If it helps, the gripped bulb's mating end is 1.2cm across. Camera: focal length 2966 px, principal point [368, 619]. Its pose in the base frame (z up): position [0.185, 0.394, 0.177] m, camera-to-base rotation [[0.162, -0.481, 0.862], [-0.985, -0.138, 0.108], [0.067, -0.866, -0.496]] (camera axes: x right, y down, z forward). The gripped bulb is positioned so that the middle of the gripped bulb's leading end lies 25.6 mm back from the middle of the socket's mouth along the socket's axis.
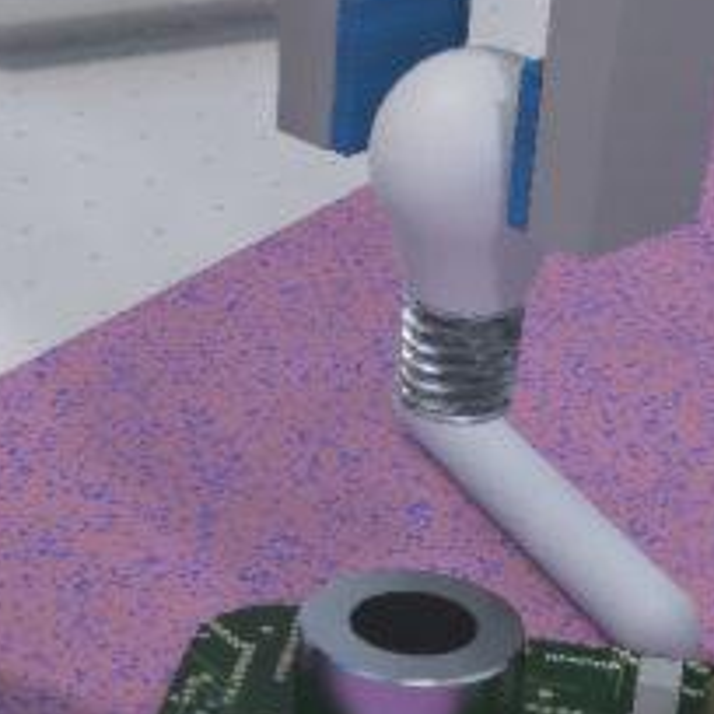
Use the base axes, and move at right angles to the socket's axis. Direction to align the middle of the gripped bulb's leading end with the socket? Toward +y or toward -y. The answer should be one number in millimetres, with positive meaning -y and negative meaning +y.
-2

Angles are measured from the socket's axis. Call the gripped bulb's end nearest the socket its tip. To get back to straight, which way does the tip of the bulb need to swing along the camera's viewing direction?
Toward the camera

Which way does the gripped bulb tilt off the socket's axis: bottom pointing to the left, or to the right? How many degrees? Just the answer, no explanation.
Left, 0.8°

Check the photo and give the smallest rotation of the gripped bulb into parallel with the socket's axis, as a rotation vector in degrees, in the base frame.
[-1, 2, 0]

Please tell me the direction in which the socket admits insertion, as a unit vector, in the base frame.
[0.00, 0.00, -1.00]

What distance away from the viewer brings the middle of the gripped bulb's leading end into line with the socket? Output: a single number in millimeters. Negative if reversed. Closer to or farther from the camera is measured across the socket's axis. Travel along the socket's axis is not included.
0

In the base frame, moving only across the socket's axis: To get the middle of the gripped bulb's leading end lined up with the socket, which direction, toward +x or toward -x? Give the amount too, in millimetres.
0 mm

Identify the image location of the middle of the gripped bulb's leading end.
[453, 398]

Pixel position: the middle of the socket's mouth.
[413, 623]

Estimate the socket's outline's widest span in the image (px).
130 px

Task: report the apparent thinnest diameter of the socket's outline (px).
64 px

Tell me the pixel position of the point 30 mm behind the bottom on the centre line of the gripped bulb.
[484, 108]

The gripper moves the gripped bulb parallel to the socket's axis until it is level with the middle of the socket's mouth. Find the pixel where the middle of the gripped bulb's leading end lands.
[433, 626]

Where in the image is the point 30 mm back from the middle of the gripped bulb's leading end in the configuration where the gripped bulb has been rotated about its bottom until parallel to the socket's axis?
[480, 104]
